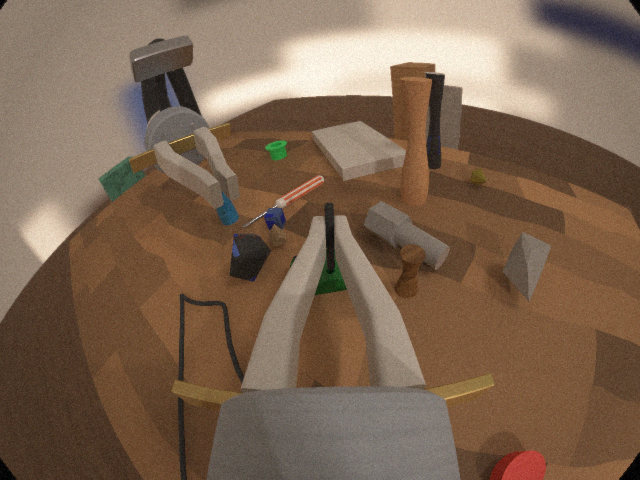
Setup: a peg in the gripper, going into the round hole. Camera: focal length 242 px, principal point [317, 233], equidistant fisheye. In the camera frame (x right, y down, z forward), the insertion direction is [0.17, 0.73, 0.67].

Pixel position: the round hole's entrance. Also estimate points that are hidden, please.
[330, 270]
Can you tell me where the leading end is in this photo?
[330, 267]
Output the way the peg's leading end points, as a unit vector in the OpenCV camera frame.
[0.05, 0.83, 0.56]
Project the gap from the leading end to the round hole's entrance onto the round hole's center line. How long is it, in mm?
6.5 mm
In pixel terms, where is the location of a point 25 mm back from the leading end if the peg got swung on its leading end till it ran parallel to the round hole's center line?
[326, 244]
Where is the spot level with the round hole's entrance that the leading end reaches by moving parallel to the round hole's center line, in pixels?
[332, 272]
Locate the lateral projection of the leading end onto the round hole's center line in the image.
[329, 265]
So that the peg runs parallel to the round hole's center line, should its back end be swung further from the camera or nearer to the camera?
Nearer
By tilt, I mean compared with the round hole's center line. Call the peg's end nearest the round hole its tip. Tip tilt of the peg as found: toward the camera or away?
As found, the tip is tilted 8° toward the camera.
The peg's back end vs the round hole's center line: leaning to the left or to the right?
Right
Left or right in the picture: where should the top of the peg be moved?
Left
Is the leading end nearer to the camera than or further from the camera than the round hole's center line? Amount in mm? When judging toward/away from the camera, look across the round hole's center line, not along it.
2.6 mm nearer
